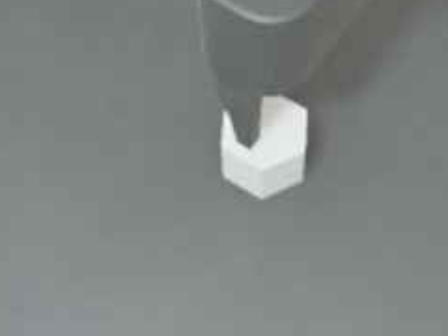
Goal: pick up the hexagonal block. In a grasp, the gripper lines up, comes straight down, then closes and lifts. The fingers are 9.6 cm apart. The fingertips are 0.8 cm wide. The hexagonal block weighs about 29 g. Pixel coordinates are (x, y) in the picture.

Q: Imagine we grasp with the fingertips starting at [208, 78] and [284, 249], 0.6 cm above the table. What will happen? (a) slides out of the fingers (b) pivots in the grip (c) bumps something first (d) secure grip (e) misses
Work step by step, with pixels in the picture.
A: Way in: clear.
The fingers overlap it by 2.2 cm from their tips.
Width at the pads: 3.6 cm
Once gripped, the pads press on it head-on.
Weight: about 29 g
Center of mass: [264, 144], 1.0 cm horizontally from the middle of where it's gripped
The pads can hold that.
Answer: d
